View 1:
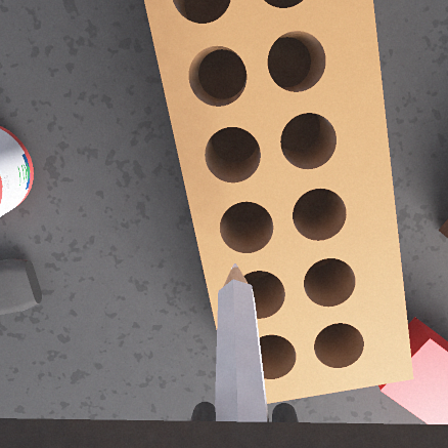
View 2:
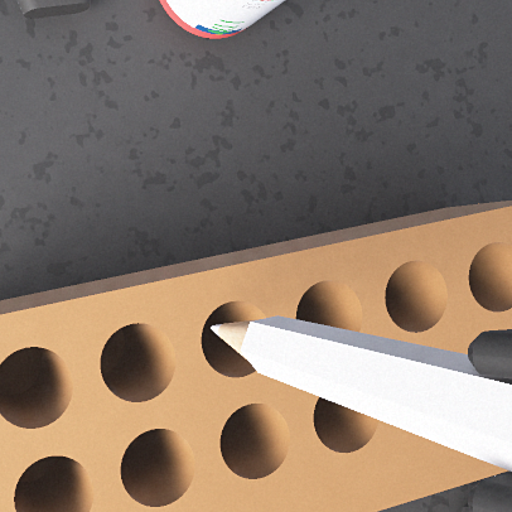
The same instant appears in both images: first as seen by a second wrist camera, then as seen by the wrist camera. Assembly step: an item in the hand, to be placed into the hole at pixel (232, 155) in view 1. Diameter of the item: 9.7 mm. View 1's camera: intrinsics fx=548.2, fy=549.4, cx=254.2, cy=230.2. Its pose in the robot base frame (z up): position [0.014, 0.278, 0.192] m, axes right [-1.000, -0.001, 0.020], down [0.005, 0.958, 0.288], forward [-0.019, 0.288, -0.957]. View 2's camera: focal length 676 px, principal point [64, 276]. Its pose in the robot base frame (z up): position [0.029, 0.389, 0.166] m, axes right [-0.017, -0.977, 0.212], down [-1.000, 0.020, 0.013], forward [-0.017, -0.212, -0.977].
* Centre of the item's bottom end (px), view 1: [235, 264]
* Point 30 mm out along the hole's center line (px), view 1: [230, 175]
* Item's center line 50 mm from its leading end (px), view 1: [239, 357]
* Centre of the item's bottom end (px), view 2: [213, 327]
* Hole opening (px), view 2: [329, 317]
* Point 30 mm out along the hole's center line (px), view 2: [434, 330]
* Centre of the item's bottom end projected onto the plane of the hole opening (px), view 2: [197, 324]
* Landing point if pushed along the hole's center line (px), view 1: [235, 255]
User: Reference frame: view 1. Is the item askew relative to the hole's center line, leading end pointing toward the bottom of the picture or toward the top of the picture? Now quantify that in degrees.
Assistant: Up, 1°
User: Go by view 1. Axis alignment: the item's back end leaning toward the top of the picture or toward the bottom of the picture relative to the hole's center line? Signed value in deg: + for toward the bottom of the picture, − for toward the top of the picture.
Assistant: 1
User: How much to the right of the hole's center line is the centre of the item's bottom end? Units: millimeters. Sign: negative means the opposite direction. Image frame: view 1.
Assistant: 0.5
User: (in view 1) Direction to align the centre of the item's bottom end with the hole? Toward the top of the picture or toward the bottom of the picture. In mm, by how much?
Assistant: Up, 30.2 mm
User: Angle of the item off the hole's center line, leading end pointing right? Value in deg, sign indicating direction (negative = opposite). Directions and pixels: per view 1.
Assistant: -2
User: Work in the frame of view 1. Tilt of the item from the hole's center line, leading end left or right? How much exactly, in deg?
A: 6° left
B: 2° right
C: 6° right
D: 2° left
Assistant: D
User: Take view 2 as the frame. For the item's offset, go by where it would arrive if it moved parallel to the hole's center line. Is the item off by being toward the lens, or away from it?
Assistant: Toward the lens, 29.7 mm.
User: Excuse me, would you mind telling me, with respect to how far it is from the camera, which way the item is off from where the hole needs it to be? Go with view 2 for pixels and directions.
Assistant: Too near the camera
